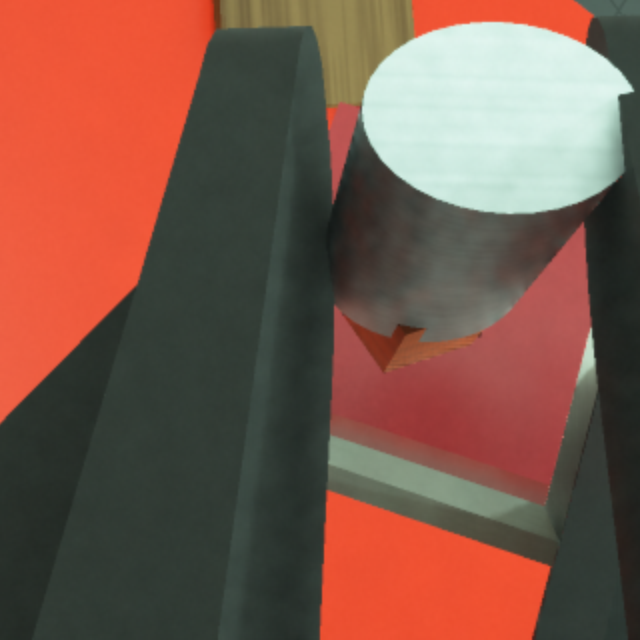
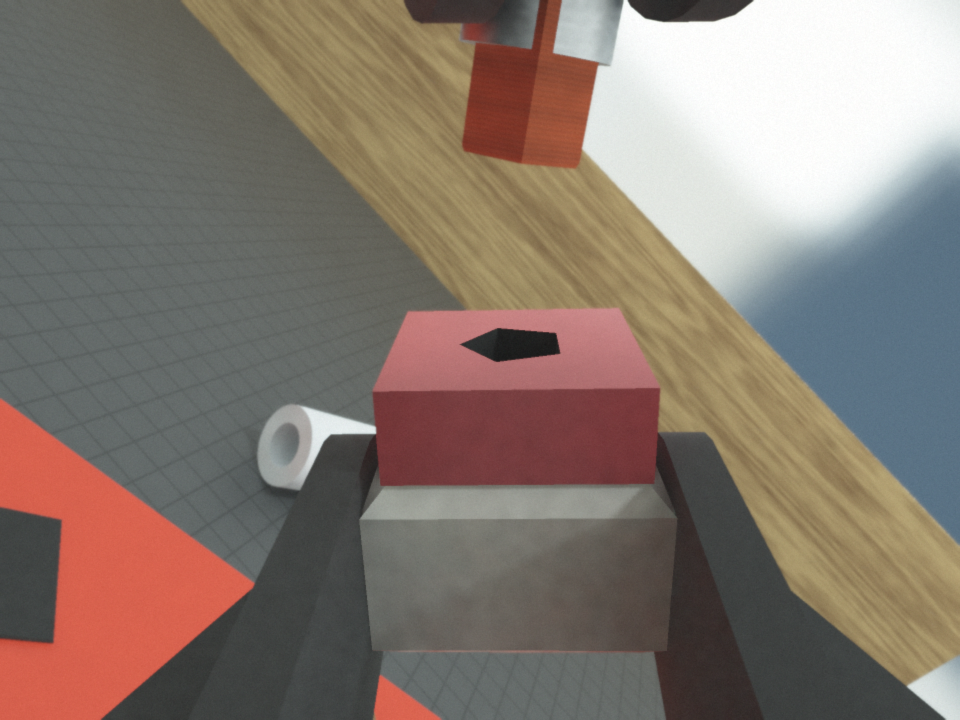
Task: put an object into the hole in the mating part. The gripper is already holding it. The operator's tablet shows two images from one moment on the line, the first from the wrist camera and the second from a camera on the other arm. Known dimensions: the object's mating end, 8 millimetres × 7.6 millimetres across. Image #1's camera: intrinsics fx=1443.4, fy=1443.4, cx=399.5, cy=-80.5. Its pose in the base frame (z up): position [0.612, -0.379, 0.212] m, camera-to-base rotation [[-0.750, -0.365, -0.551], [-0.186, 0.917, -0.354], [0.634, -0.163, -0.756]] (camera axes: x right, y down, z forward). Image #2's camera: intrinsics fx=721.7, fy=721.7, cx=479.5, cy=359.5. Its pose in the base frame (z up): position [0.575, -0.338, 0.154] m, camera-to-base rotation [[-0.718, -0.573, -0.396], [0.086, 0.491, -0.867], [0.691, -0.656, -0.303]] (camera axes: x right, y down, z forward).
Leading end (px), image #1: [406, 298]
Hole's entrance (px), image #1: [437, 279]
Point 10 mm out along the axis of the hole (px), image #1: [433, 228]
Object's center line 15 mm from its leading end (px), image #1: [448, 219]
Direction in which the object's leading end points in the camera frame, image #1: [-0.12, 0.47, 0.88]
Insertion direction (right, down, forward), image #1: [0.05, 0.52, 0.86]
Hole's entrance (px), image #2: [513, 343]
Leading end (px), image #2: [519, 158]
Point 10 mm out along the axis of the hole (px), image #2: [512, 225]
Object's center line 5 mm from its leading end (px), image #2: [531, 81]
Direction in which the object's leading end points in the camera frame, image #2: [-0.15, 0.93, 0.35]
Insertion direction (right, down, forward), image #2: [0.03, 0.94, 0.35]
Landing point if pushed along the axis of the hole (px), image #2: [521, 368]
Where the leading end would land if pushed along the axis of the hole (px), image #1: [416, 370]
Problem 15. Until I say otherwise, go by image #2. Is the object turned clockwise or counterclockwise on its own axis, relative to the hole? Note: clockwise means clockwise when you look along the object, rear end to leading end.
Counterclockwise
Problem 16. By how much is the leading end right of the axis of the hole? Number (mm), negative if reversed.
1
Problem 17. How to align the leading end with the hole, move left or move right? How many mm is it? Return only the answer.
1 mm left
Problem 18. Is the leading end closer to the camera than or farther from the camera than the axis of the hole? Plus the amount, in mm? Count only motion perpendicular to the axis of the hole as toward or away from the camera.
6 mm closer
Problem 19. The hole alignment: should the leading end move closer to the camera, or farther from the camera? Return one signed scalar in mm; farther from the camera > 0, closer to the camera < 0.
6
